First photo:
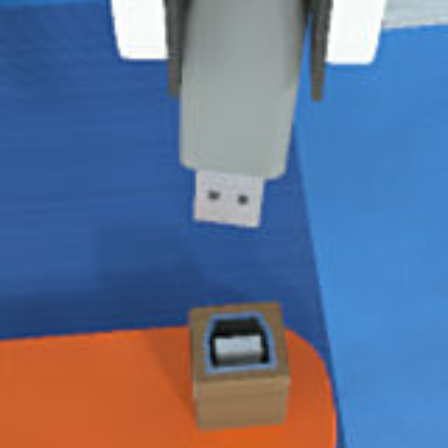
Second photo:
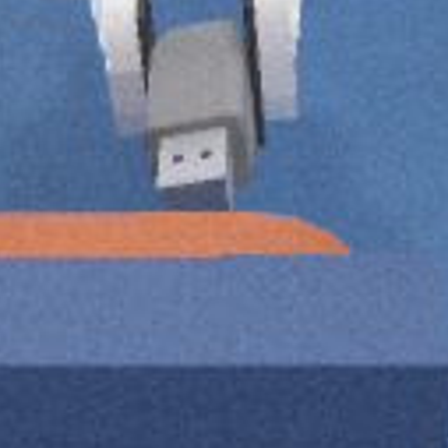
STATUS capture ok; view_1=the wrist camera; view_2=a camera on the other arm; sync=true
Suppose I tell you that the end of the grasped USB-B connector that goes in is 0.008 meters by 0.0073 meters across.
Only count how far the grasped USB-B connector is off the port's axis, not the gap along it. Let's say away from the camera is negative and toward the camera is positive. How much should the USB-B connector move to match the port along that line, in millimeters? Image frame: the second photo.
+6.3 mm
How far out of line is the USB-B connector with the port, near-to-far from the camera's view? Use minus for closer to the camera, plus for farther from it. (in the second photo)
+6.3 mm
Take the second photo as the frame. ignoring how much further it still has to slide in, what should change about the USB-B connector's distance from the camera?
make it closer
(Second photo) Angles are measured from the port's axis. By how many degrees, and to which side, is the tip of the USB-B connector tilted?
3° to the left
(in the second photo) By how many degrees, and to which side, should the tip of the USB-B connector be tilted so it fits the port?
3° to the right
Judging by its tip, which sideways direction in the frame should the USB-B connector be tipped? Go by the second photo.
Right
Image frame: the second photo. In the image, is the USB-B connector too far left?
Yes
